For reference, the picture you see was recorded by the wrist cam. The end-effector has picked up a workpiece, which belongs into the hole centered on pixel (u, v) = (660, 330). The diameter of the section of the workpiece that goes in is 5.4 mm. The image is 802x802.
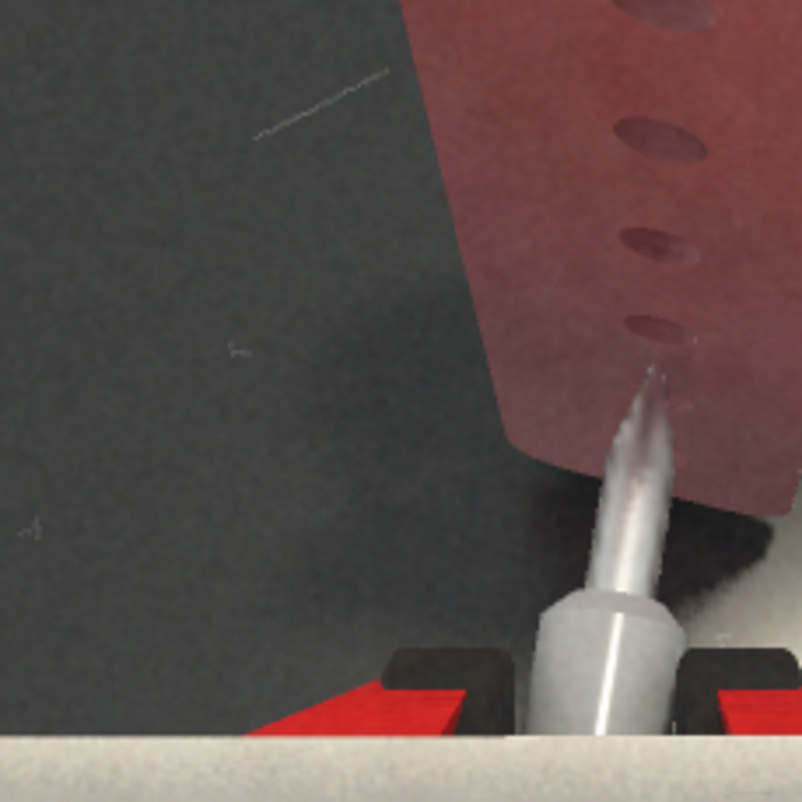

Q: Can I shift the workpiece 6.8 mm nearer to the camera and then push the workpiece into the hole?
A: No. Tilt the workpiece's rear end 6° to the left, pivoting on its tip. Then make that move, and guide it straight in.
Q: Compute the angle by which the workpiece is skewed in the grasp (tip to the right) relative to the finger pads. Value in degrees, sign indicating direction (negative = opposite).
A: 9
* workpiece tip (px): (657, 361)
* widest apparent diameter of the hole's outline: 77 px
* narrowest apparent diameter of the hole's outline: 24 px
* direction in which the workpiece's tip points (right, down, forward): [0.13, -0.96, 0.24]
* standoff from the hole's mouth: 0.2 mm
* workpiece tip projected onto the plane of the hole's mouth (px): (658, 358)
